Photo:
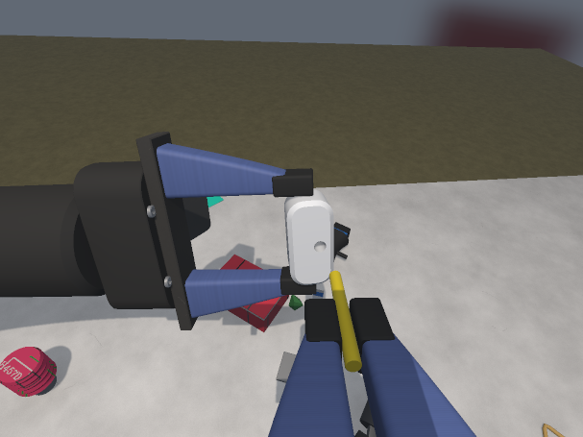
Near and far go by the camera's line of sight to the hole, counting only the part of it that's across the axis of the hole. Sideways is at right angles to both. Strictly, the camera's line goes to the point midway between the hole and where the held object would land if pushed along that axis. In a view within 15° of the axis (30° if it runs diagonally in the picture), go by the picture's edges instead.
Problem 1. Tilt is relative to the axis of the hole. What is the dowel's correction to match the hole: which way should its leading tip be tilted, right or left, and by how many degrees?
Left, 5.8 degrees
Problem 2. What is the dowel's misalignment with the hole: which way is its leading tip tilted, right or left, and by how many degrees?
Right, 5.8 degrees
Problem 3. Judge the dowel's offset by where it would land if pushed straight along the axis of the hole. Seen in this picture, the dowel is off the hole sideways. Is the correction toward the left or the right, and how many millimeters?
Toward the left, 1.3 mm
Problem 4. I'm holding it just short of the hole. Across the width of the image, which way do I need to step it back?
To the left.
